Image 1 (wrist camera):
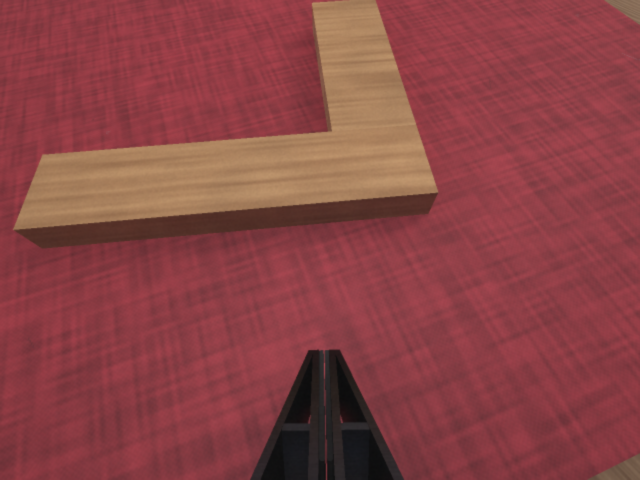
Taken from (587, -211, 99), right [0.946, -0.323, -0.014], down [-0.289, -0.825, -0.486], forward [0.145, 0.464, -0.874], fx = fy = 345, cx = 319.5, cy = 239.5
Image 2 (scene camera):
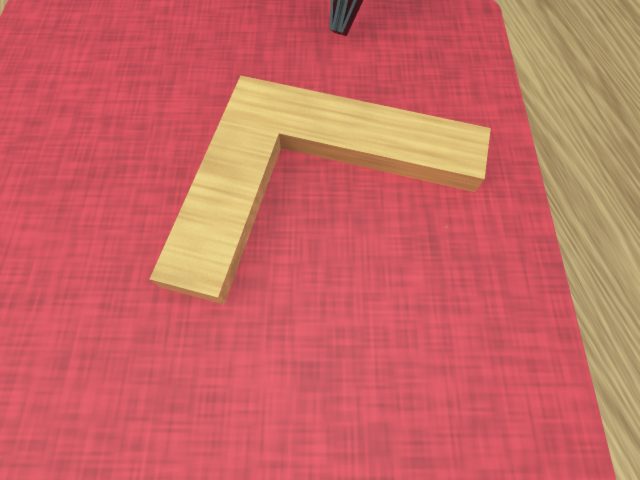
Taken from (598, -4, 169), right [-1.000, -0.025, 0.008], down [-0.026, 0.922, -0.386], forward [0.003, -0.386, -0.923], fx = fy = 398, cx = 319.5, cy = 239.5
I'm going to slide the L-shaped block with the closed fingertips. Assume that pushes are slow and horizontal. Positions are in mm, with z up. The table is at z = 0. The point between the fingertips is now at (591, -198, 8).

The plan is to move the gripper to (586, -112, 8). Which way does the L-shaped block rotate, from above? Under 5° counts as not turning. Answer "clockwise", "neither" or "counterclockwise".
clockwise
